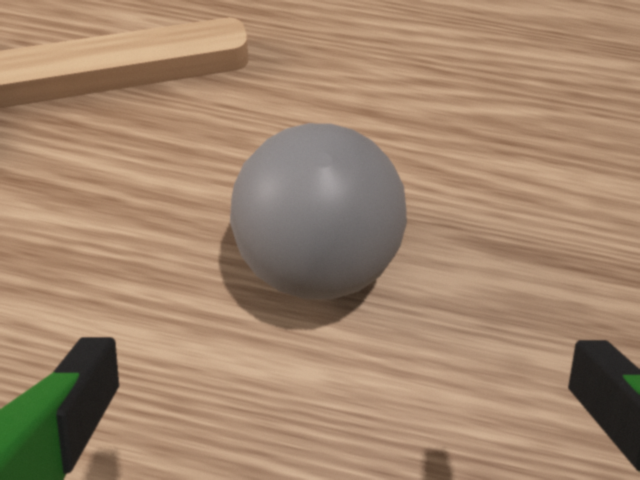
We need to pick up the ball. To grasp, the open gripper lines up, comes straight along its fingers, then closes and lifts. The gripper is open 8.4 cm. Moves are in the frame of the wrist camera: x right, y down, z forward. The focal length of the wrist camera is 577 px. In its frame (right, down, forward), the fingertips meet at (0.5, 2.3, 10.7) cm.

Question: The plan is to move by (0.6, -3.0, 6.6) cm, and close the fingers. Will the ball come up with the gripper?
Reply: Yes.

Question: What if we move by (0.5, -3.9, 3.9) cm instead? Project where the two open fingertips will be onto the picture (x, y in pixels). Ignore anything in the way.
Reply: (192, 174) and (522, 180)

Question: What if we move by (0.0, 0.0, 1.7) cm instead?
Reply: (146, 345) and (536, 347)

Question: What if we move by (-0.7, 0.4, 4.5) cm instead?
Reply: (151, 342) and (469, 343)

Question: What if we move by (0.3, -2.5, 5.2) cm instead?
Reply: (196, 231) and (501, 235)

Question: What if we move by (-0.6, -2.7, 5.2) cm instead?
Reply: (162, 224) and (467, 229)

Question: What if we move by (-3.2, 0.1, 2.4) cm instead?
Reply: (14, 342) and (386, 344)
